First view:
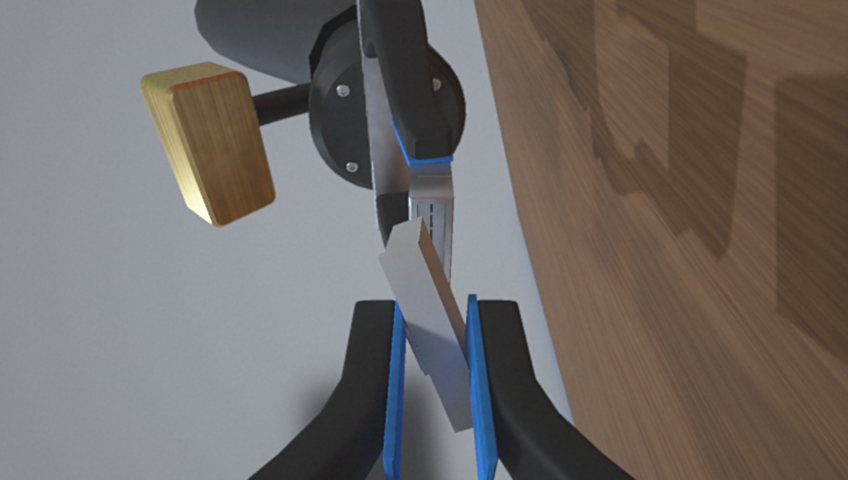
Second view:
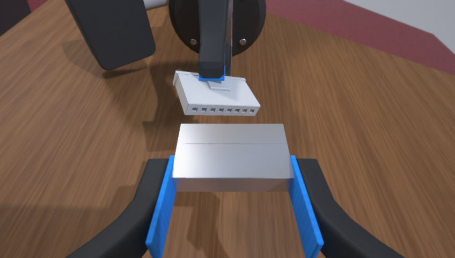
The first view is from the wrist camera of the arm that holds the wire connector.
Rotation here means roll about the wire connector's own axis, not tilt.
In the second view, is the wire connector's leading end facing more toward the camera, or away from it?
Toward

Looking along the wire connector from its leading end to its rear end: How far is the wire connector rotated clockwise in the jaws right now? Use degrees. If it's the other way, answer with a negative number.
21

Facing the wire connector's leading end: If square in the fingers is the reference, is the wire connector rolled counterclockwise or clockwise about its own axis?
Clockwise

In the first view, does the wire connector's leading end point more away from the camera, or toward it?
Away

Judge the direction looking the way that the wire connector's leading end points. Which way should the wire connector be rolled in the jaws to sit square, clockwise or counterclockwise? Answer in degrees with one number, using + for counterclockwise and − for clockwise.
-21

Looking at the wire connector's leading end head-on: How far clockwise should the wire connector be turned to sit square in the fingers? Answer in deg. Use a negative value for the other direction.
-21
